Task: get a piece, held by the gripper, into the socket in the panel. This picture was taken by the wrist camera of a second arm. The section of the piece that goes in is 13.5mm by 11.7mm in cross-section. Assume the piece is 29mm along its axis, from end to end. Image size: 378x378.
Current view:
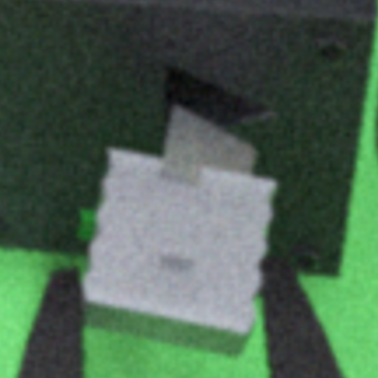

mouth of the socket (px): (201, 107)
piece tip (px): (197, 135)
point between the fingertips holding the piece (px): (169, 275)
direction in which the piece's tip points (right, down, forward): [0.22, -0.80, 0.56]
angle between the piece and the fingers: 14 deg
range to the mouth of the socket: 28.3 cm
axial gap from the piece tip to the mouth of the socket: 3.4 mm
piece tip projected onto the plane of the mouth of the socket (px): (199, 116)
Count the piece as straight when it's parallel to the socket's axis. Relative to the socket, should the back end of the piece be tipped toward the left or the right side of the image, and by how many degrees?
Toward the right side, 5 degrees
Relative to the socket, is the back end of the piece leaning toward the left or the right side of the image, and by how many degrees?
Toward the left side, 5 degrees
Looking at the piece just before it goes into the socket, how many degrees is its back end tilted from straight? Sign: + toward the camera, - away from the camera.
-6°
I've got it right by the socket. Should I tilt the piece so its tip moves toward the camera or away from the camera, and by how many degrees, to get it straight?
Tip away from the camera, 6°
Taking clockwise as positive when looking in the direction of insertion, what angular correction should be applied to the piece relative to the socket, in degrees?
-5°
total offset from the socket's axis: 1.8 mm
